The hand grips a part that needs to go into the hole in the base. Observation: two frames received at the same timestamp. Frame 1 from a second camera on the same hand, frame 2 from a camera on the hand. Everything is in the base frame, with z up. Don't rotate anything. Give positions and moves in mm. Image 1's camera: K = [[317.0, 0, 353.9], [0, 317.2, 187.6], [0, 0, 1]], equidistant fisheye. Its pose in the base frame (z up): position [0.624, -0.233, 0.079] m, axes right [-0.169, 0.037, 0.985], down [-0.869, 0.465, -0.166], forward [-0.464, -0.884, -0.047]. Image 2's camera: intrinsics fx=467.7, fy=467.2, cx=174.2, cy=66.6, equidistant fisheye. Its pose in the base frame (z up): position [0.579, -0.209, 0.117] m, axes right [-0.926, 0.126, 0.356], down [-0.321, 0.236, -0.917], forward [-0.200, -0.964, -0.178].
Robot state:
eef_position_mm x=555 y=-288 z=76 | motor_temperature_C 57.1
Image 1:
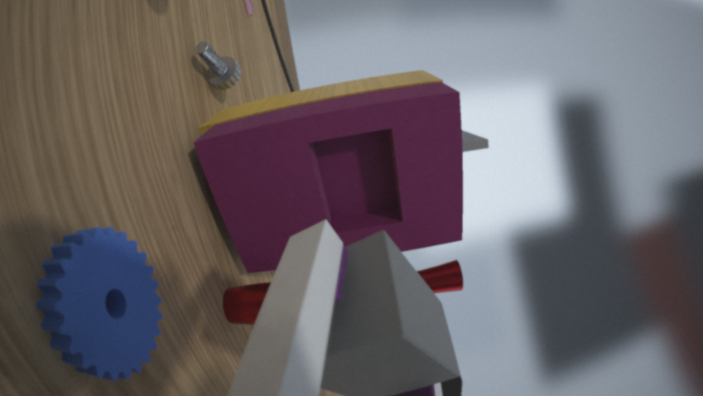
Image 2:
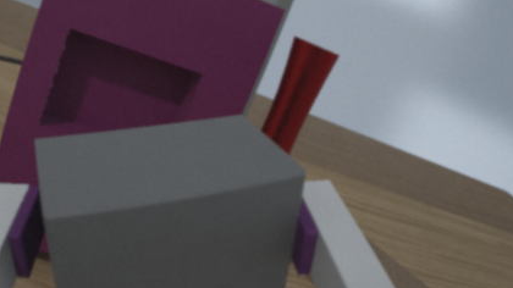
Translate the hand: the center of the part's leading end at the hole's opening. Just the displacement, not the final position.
x=5 y=-56 z=1
